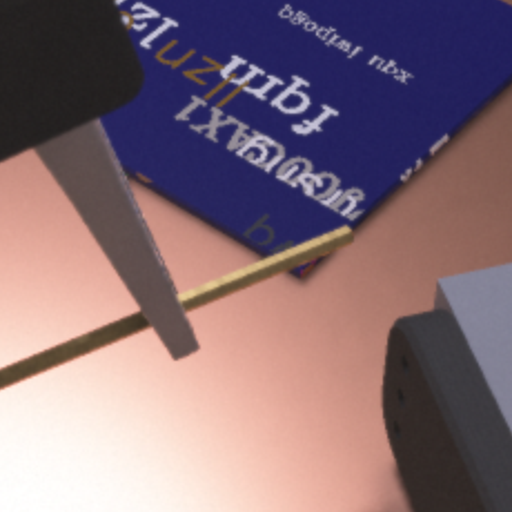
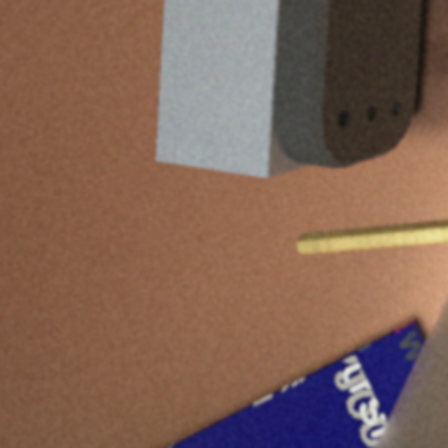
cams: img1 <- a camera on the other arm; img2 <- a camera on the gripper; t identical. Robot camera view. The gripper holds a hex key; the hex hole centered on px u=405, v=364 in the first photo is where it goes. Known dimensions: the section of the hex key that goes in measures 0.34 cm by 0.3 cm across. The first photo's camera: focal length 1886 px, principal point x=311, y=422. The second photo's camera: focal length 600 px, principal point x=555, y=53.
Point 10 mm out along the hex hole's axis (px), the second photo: x=392, y=124
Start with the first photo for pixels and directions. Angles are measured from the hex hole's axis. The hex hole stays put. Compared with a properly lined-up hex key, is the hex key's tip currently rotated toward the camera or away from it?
The tip is rotated 9° away from the camera.
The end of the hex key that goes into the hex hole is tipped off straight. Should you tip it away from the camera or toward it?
toward
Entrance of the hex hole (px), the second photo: x=344, y=118
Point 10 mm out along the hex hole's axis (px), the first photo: x=350, y=376
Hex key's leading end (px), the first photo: x=349, y=234
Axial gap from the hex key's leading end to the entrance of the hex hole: 5 mm
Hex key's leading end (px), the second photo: x=302, y=243
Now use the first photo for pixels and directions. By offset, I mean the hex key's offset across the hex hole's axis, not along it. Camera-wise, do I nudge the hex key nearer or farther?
farther
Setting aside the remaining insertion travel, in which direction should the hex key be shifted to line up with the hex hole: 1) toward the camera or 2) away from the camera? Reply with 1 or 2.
2
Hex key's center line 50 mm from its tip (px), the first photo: x=89, y=342
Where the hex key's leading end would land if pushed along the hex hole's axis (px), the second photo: x=273, y=238
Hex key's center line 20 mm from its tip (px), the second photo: x=416, y=233
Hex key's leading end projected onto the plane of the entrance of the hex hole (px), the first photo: x=379, y=228
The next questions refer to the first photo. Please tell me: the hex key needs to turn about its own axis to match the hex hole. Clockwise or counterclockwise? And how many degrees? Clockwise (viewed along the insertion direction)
Unclear from this view: somewhere between 22° clockwise and 12° counterclockwise. A closer look or another angle would help.
